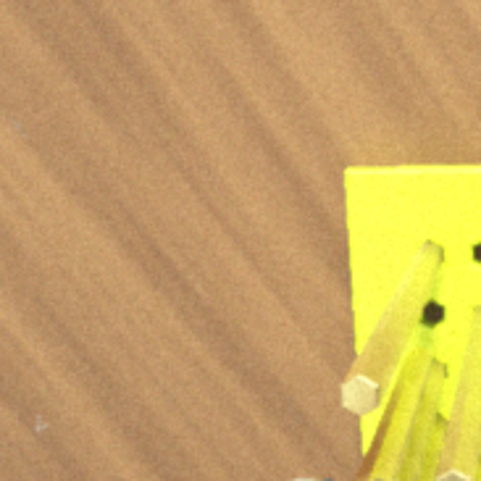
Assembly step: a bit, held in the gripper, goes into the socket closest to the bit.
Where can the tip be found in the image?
(420, 359)
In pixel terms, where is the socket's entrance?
(432, 315)
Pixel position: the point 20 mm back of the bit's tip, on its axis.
(406, 399)
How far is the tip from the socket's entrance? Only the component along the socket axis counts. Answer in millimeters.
Hard to tell from nearly end-on: probably 8 to 27 mm. A side view would settle it.
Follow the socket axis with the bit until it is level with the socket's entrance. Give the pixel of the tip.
(432, 325)
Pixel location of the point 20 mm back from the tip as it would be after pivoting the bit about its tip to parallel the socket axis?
(405, 399)
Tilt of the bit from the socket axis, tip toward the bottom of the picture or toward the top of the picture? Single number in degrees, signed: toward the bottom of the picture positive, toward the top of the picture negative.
0
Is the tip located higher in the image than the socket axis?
no
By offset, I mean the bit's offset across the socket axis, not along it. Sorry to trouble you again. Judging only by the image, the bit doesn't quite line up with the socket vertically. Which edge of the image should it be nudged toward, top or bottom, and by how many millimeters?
Top, 1.5 mm
